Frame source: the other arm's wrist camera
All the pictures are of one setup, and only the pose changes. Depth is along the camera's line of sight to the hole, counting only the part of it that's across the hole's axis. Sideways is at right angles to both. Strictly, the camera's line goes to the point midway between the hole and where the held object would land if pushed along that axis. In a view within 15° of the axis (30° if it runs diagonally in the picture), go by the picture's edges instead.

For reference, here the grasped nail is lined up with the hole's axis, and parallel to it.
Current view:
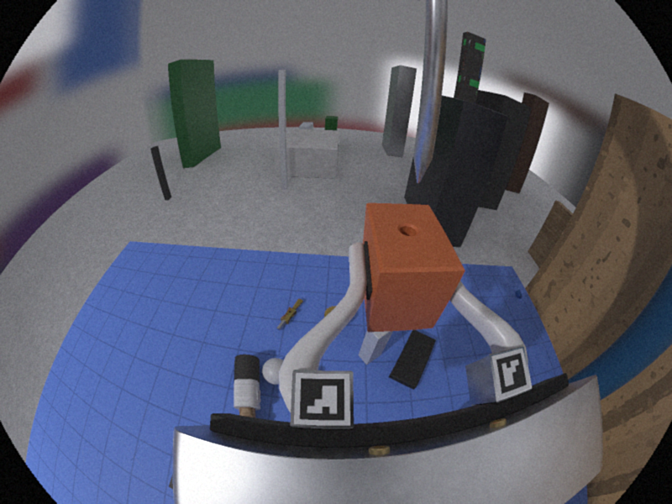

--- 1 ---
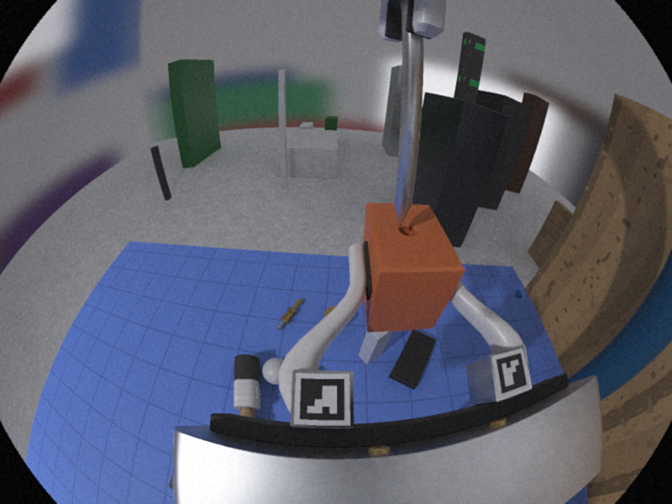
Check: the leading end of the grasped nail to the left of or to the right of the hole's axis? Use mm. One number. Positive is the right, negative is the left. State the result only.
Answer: -3
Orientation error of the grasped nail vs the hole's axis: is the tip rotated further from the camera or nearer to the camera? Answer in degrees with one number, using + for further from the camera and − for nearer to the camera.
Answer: -4
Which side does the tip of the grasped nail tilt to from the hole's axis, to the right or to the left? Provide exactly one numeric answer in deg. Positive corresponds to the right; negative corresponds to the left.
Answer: 3
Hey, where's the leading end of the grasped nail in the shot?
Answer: (399, 226)
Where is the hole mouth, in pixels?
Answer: (408, 229)
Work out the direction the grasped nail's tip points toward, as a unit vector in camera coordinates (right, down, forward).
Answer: [0.02, 0.80, 0.60]

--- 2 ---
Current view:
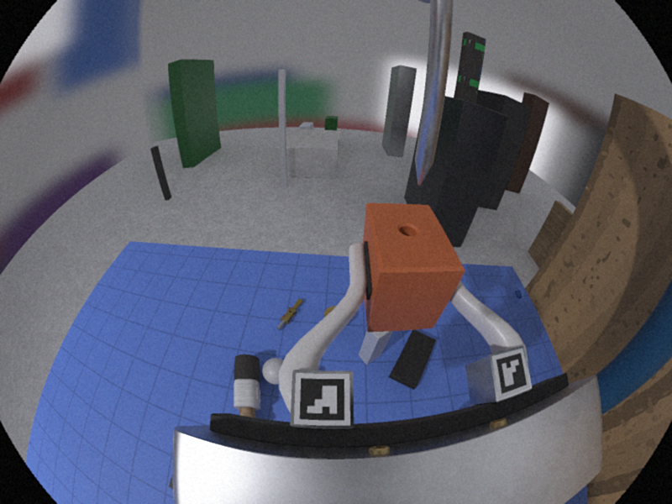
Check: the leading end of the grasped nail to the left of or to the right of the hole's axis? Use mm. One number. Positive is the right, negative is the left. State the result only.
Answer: 0
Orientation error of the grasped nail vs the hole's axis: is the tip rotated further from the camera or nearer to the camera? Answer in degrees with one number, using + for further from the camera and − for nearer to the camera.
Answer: 4
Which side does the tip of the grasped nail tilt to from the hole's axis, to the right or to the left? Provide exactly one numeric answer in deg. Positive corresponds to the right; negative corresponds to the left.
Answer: -1
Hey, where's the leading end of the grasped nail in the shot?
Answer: (419, 184)
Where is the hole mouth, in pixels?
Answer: (408, 229)
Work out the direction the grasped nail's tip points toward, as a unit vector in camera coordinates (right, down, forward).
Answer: [0.02, 0.69, 0.72]

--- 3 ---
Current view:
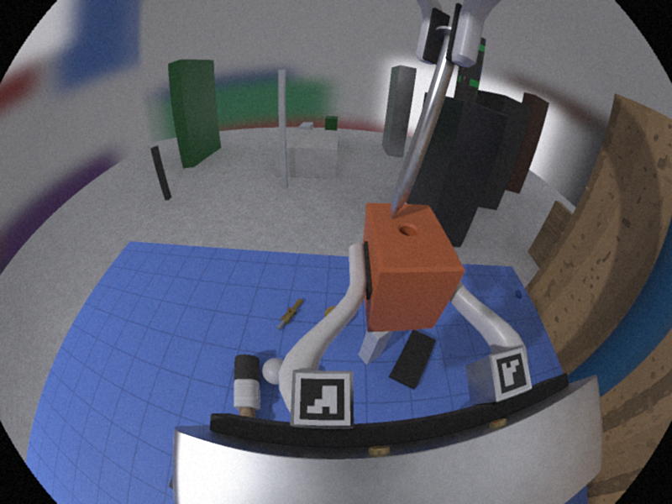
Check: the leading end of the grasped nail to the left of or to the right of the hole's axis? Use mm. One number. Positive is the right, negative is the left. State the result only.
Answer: -7
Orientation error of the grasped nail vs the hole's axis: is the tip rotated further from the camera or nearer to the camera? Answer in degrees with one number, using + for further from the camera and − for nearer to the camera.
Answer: -11
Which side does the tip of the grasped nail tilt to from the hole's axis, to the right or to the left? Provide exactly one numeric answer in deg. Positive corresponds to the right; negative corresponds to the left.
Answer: -11
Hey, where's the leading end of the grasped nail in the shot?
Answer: (391, 218)
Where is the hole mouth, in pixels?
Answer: (408, 229)
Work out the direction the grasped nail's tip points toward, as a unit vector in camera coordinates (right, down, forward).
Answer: [-0.25, 0.80, 0.55]

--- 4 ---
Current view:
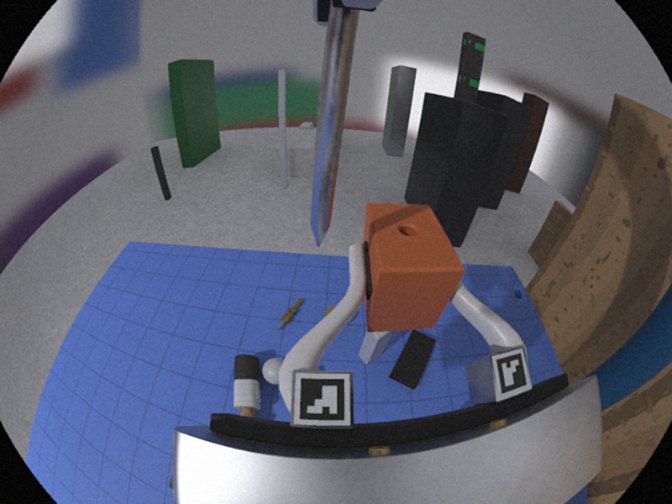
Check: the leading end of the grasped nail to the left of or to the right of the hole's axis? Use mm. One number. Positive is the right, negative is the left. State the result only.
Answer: -29
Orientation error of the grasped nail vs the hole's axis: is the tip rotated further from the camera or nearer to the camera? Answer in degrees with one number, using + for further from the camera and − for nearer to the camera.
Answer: 1
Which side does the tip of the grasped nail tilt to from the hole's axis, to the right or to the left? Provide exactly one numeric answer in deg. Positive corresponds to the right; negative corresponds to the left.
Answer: -7
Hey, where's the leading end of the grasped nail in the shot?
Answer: (318, 246)
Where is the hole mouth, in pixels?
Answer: (408, 229)
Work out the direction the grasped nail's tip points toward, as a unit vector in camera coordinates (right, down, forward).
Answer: [-0.11, 0.72, 0.69]

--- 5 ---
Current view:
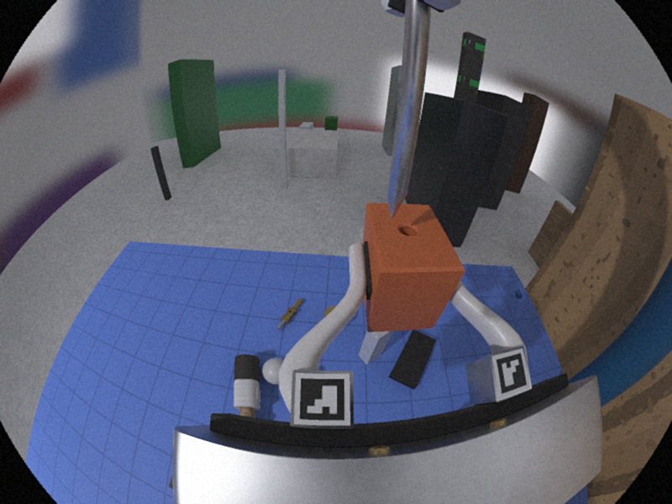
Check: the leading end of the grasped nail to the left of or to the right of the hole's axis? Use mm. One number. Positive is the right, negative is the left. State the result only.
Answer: -6
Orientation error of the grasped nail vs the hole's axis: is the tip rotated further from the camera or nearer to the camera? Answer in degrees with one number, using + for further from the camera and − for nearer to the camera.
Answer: 2
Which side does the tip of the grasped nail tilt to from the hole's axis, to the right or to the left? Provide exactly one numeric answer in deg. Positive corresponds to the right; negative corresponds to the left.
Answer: -1
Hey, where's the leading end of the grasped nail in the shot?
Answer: (392, 217)
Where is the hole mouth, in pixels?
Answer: (408, 229)
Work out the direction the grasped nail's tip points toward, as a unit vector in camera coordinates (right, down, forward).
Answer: [-0.01, 0.72, 0.70]

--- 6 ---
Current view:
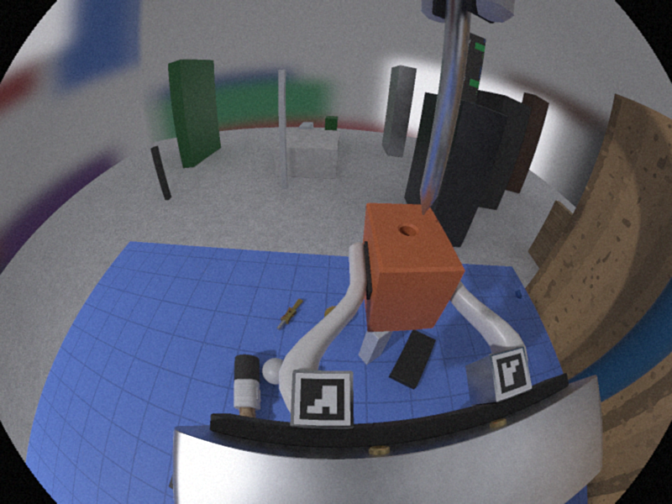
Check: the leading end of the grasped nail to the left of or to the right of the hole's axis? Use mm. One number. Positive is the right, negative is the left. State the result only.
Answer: 4
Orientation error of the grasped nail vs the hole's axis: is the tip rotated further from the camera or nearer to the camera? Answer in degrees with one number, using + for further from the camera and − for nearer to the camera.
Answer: 9
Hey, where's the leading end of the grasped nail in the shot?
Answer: (423, 214)
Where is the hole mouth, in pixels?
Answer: (408, 229)
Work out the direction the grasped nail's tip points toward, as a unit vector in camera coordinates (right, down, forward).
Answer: [0.04, 0.64, 0.77]

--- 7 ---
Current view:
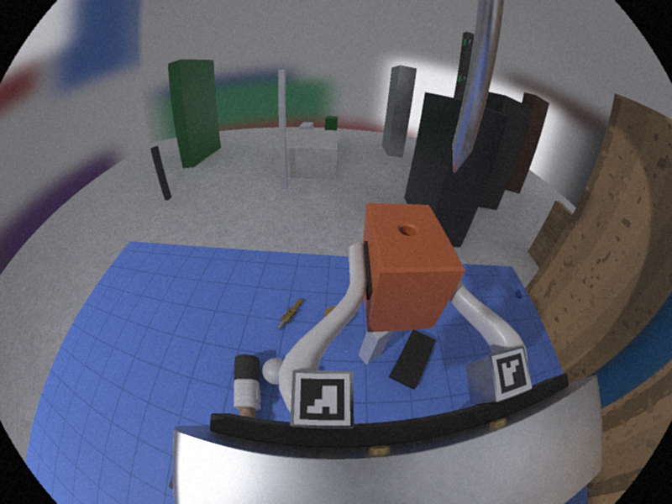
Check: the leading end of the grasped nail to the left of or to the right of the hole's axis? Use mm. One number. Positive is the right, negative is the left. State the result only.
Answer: 11
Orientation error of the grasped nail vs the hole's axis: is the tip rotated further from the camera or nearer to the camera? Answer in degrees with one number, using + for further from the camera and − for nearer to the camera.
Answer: 12
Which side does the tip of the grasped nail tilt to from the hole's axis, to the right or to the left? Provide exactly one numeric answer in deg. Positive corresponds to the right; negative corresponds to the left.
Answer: -3
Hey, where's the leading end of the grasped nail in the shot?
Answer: (454, 172)
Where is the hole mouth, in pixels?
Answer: (408, 229)
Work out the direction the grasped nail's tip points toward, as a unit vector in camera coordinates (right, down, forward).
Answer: [0.05, 0.58, 0.81]
